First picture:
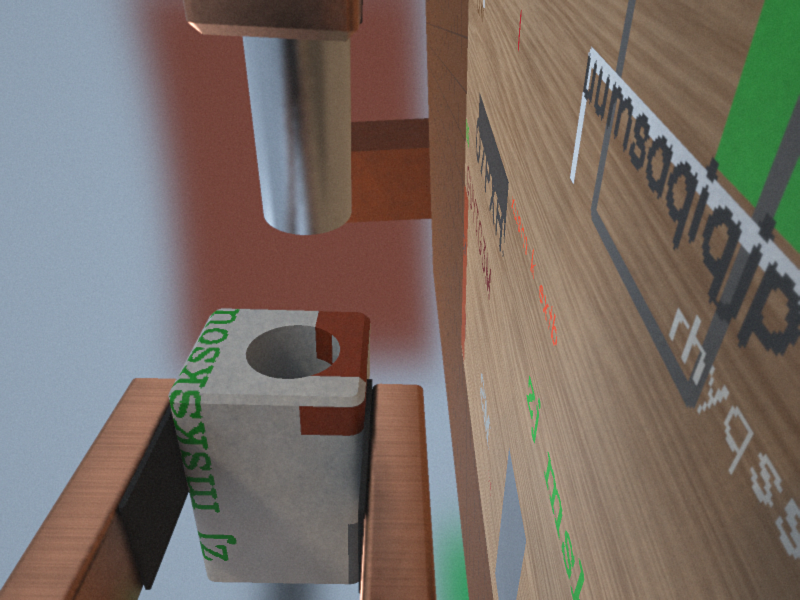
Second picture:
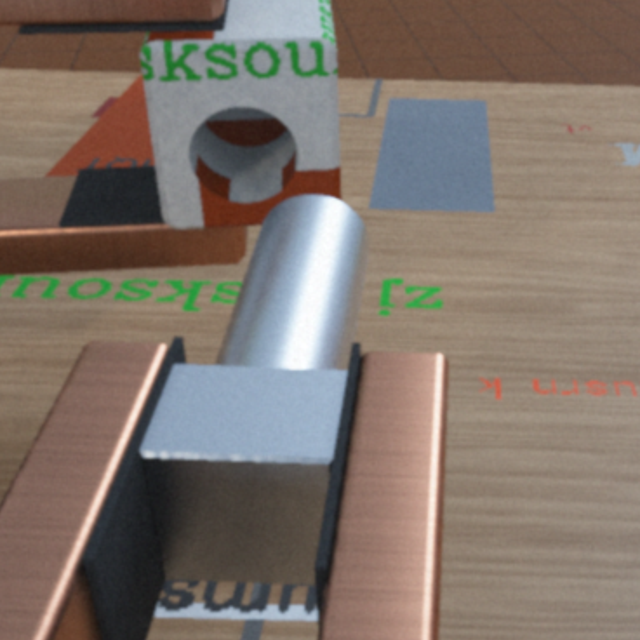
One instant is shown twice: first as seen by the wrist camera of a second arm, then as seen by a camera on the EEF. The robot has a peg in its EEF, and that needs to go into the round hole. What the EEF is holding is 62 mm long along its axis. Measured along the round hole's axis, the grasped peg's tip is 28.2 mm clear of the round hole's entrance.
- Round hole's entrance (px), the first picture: (293, 350)
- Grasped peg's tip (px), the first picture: (308, 210)
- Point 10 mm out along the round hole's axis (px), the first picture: (290, 311)
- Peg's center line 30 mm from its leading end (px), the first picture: (299, 69)
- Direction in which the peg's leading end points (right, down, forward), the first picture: [-0.05, 0.77, 0.64]
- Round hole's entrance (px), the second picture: (244, 155)
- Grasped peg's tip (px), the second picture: (315, 242)
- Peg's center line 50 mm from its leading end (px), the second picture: (262, 450)
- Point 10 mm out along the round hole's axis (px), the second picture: (242, 180)
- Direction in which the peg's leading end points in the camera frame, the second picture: [0.02, -0.53, 0.85]
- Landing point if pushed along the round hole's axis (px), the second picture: (310, 166)
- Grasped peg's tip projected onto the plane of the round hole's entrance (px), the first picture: (313, 320)
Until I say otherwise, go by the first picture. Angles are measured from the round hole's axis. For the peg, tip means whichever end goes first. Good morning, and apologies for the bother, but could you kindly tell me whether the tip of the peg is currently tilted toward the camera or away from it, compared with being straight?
Away
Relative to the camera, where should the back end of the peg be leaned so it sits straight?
Away from the camera
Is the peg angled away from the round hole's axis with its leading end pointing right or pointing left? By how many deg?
Right, 1°
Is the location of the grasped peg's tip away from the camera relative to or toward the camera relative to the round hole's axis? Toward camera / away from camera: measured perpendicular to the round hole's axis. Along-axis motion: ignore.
Away
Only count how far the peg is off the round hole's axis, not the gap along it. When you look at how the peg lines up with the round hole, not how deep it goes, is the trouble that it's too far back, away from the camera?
Yes
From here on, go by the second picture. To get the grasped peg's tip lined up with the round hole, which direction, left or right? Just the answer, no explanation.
Left
